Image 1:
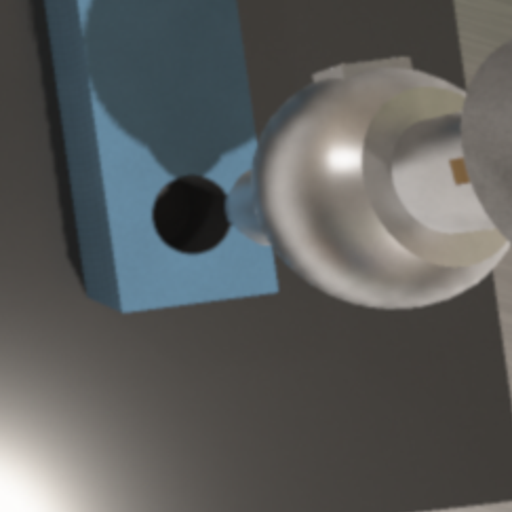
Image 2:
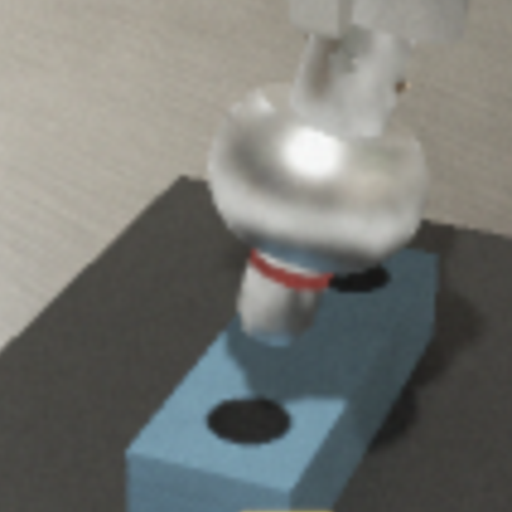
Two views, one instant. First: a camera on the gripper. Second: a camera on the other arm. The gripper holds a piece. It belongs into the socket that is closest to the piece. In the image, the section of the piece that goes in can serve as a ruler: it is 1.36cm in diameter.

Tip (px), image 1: [249, 209]
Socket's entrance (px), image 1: [192, 214]
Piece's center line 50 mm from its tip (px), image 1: [507, 164]
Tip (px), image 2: [269, 332]
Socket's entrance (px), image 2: [249, 420]
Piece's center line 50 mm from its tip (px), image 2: [356, 56]
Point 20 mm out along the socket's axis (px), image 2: [250, 320]
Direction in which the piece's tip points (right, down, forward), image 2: [-0.22, 0.85, 0.48]
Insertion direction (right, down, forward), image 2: [0.06, 0.85, 0.52]
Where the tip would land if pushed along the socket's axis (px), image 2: [267, 418]
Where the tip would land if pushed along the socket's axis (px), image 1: [204, 203]
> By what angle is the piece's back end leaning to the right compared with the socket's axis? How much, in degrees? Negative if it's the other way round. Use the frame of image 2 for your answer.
15
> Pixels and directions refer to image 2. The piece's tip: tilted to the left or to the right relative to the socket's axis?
Left
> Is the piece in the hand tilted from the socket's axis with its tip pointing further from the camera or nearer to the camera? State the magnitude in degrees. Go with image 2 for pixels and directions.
Nearer, 4°
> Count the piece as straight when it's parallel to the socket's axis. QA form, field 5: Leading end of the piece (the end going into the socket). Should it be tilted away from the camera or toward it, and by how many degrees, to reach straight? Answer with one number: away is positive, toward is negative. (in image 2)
4°
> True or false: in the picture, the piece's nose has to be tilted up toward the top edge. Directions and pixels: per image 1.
True
